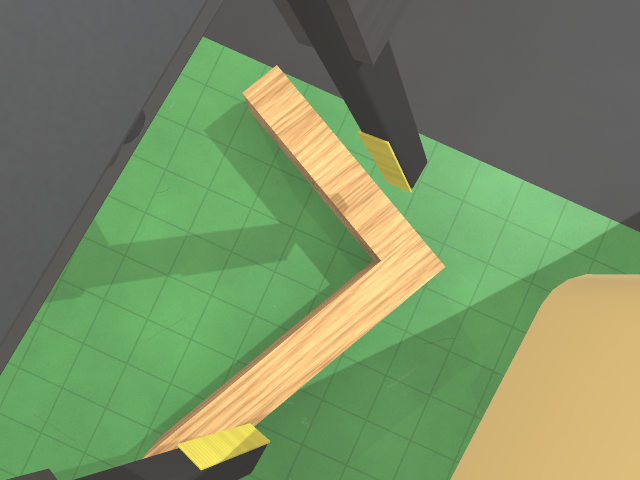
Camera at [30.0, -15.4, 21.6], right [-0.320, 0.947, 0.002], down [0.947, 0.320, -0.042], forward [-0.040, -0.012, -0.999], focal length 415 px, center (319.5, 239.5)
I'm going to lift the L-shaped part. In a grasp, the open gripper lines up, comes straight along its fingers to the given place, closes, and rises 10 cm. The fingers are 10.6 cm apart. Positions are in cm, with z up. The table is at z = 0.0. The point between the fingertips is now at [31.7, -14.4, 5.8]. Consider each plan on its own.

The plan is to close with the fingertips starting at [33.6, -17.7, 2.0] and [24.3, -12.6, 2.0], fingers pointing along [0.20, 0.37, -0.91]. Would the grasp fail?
No

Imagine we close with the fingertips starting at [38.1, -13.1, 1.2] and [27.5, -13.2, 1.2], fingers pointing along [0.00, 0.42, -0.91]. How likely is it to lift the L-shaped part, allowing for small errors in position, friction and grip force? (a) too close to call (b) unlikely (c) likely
b

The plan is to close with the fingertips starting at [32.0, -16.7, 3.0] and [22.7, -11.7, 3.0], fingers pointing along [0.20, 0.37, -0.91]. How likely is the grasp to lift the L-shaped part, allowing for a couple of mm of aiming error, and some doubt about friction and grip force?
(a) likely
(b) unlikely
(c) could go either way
c

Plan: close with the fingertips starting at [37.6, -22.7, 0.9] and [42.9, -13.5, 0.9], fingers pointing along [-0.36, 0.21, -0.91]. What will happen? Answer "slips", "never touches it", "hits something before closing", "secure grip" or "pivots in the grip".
secure grip

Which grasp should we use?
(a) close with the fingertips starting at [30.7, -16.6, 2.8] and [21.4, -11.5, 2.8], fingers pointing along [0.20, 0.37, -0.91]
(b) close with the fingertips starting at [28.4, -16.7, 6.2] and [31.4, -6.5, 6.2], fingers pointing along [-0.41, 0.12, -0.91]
(a)

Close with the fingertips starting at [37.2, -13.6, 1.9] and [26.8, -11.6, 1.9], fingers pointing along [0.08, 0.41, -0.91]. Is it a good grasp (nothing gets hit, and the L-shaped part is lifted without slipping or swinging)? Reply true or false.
false

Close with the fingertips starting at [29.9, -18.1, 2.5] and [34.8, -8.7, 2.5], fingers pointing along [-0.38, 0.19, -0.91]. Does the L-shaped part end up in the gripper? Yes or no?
Yes

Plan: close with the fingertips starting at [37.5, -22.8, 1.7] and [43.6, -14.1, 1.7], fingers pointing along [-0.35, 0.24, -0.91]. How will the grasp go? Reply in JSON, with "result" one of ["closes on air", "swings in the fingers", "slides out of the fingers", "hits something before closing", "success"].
{"result": "success"}

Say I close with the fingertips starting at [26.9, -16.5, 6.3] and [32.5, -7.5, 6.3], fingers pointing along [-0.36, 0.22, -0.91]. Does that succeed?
No.

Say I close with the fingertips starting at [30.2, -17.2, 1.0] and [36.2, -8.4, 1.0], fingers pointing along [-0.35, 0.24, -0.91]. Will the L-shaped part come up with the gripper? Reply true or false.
true
